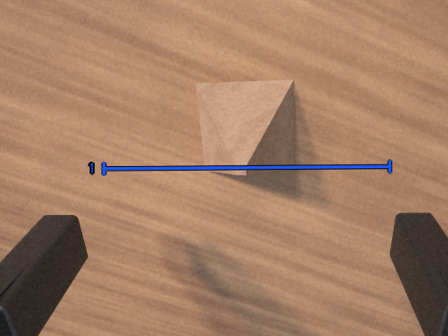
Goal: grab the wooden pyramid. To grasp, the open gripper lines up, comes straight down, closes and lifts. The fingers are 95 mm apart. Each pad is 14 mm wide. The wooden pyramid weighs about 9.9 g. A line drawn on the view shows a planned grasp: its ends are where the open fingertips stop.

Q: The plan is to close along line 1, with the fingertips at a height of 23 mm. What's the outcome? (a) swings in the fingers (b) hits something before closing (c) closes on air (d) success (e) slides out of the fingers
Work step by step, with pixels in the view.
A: Open fingertips: [104, 168] and [389, 166]
Way in: clear.
The fingers overlap it by 13 mm from their tips.
Width at the pads: 13 mm
Once gripped, the pads press on it about 25° from head-on.
Weight: about 9.9 g
Center of mass: [245, 137], 3 mm horizontally from the middle of where it's gripped
The pads can hold that.
Answer: d
